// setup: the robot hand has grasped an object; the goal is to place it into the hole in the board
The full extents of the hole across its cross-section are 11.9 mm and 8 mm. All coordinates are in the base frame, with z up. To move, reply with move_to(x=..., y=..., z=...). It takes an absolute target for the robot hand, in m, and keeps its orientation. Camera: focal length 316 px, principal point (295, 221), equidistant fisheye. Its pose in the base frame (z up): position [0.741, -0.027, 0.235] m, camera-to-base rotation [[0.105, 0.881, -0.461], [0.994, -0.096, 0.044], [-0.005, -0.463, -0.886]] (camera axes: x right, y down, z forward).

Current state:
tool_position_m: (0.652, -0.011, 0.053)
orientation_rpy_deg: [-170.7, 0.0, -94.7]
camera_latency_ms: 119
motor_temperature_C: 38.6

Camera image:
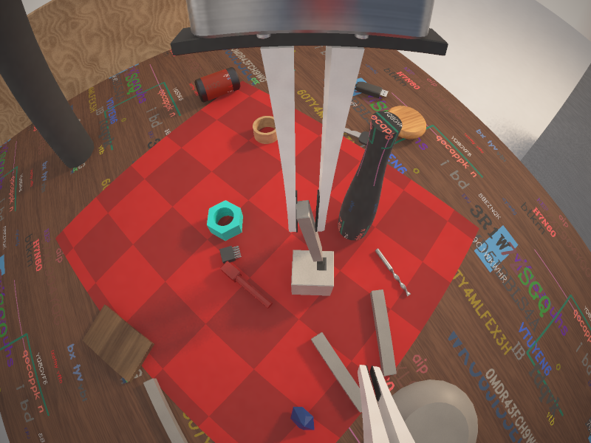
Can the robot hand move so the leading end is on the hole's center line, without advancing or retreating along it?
move_to(x=0.653, y=-0.007, z=0.053)
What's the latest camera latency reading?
119 ms
